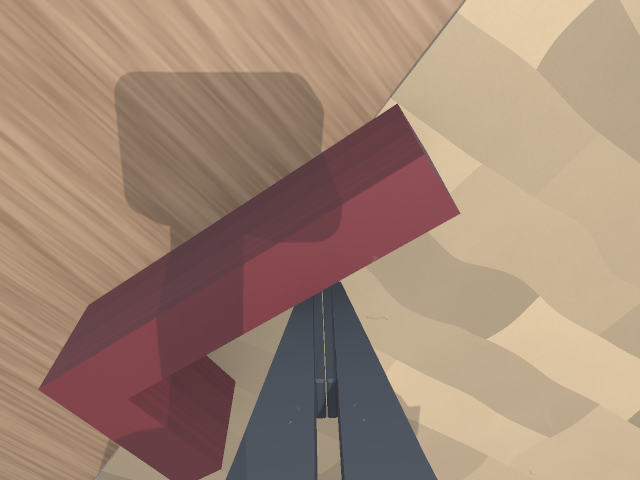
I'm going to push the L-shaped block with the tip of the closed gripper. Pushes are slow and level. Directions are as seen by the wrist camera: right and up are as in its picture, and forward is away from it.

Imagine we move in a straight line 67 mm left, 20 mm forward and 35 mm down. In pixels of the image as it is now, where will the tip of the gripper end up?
[91, 408]

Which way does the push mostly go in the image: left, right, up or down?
left

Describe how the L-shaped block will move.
It slides, and turns clockwise by about 10° (seen from above).

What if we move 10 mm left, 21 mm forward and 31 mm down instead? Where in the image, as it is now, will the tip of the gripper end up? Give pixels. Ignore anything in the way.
[289, 395]
